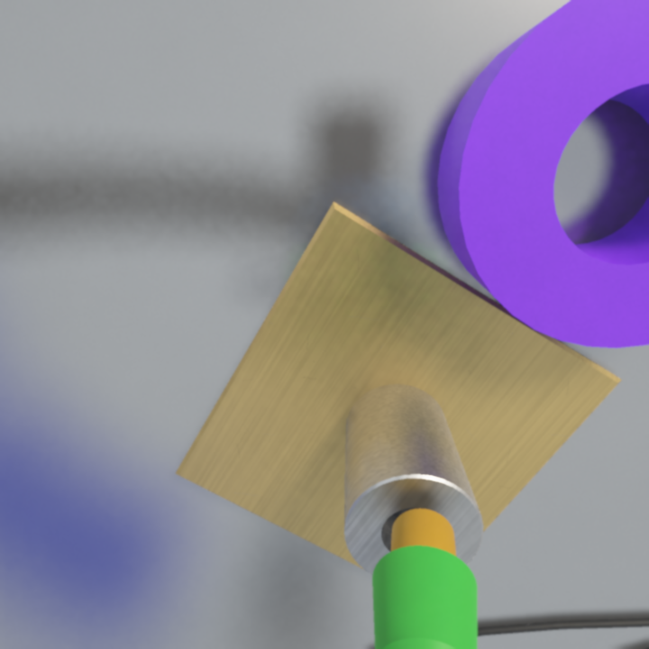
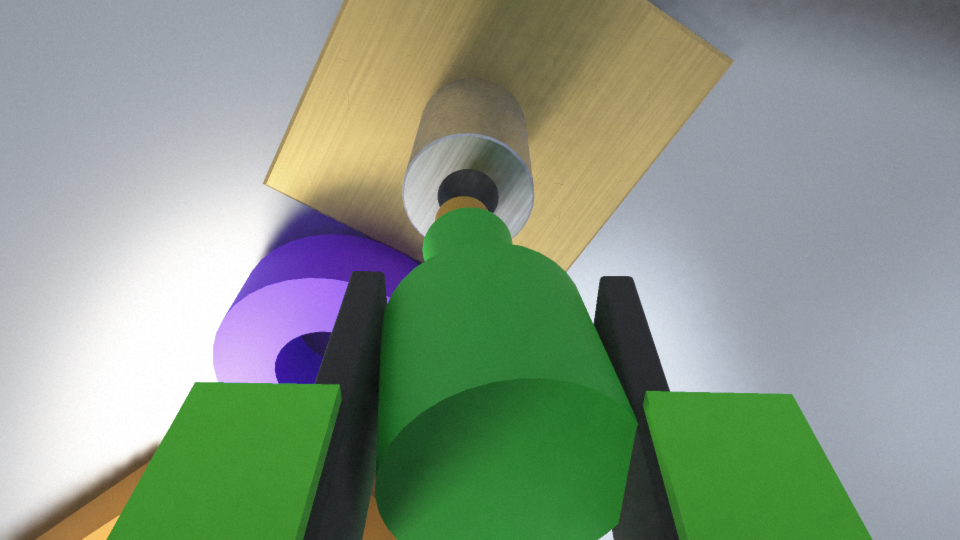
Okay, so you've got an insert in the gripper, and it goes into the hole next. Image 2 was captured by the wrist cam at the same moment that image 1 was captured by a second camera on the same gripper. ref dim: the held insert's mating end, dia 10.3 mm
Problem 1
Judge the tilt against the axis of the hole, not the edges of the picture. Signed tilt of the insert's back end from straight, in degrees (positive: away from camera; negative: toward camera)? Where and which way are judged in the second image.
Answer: -2.4°
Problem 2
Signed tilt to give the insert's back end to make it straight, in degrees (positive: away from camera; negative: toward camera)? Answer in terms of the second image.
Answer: +2.4°
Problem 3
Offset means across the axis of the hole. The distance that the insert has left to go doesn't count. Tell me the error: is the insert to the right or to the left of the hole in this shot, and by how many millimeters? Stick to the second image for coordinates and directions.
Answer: To the left, 0.7 millimeters
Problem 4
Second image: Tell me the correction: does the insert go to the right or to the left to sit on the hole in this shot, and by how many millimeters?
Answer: To the right, 0.7 millimeters
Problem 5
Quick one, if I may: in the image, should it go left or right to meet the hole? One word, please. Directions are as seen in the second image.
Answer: right
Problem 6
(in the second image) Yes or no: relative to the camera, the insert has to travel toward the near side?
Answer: Yes
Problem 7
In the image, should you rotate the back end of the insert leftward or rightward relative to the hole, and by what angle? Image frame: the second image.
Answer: Leftward, 7.1°
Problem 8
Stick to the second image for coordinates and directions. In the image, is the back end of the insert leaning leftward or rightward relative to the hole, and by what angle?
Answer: Rightward, 7.1°
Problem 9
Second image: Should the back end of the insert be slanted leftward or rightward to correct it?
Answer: It should be slanted leftward.
